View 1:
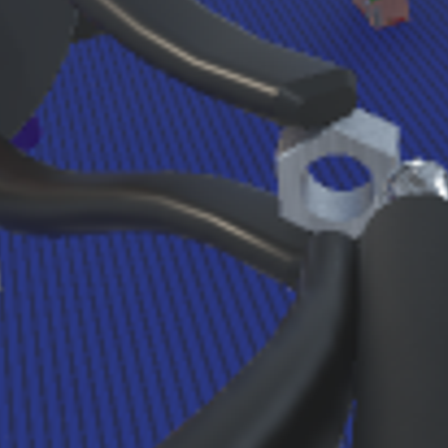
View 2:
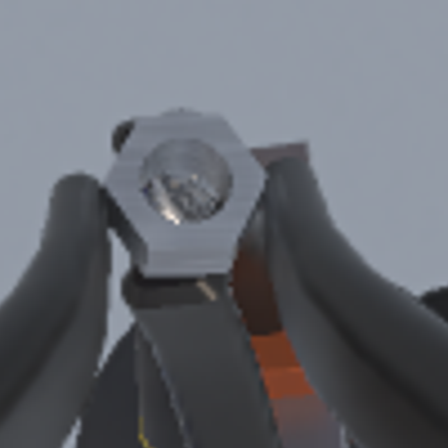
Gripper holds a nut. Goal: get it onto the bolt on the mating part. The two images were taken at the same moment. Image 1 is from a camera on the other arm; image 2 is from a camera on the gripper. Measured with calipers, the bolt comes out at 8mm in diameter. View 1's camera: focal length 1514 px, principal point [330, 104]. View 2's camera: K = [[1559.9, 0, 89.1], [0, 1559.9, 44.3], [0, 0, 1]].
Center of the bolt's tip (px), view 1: [418, 192]
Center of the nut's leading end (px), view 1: [337, 188]
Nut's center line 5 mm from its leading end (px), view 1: [340, 166]
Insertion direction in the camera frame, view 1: [-0.03, 0.36, -0.93]
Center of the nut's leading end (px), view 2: [180, 210]
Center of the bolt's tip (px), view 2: [182, 143]
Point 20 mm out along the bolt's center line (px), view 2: [183, 48]
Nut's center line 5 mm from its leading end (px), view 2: [184, 188]
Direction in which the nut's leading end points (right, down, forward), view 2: [-0.03, 0.50, 0.87]
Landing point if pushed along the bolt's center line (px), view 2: [179, 227]
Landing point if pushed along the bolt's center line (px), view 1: [336, 204]
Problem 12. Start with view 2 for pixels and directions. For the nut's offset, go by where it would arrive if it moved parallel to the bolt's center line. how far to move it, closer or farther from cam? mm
farther, 8.6 mm
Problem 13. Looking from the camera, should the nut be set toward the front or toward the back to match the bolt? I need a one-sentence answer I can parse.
It should be set toward the back.
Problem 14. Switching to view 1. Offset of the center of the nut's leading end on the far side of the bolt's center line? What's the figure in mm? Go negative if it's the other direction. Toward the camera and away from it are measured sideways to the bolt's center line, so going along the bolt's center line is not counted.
1.4
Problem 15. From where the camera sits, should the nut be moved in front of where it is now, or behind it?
in front
